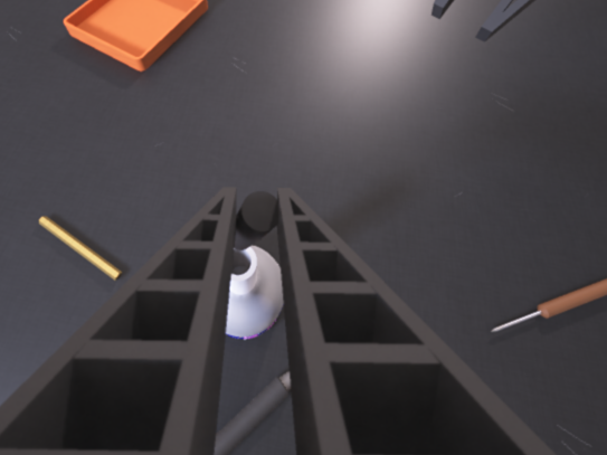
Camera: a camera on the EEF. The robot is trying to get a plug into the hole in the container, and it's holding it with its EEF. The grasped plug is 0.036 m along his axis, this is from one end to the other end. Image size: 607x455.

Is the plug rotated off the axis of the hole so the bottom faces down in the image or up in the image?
up

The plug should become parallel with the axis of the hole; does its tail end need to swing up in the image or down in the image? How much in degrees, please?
3 degrees up

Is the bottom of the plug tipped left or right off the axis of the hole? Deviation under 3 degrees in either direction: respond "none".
left

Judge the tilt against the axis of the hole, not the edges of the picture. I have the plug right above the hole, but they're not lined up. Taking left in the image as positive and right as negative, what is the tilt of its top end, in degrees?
-12°

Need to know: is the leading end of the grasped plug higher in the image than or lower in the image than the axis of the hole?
higher

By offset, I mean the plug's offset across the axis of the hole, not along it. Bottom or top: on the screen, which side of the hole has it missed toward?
top

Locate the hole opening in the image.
x=238, y=261

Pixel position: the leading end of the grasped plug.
x=241, y=237

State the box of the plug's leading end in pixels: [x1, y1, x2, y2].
[228, 224, 253, 250]

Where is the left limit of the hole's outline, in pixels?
x=225, y=261

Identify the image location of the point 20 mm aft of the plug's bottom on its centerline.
x=251, y=224

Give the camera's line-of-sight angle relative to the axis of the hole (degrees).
13

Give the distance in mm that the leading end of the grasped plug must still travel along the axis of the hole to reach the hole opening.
Can't tell exactly when looking along the axis: roughly 26 to 45 mm. A look from the side would help.

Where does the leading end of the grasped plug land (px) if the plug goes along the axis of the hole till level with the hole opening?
x=243, y=256
